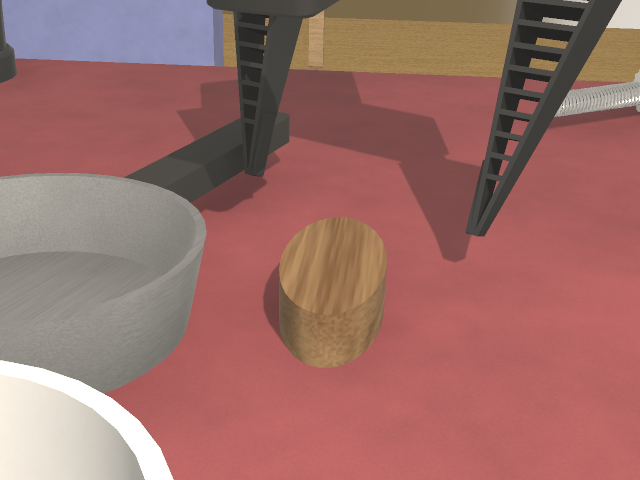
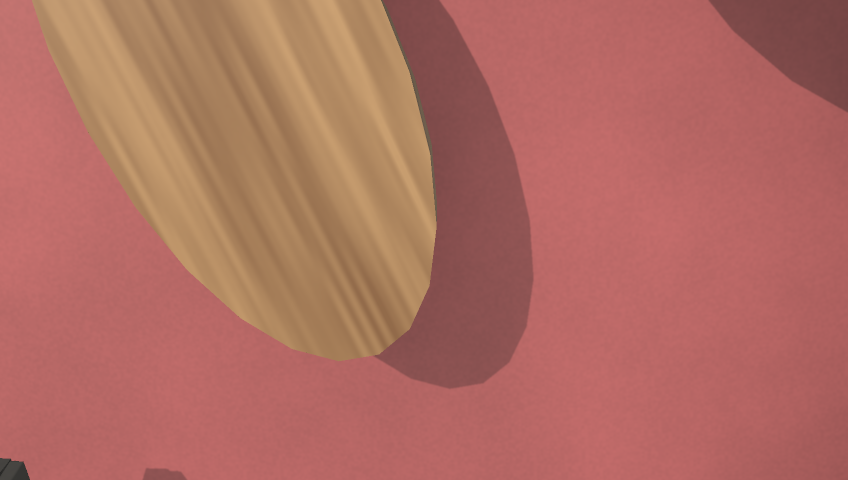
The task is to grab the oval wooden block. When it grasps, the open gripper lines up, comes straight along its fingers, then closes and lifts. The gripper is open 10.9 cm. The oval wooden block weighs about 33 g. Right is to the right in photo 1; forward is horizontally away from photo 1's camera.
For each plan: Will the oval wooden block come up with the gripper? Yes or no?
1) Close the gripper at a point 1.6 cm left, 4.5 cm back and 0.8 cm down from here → Yes
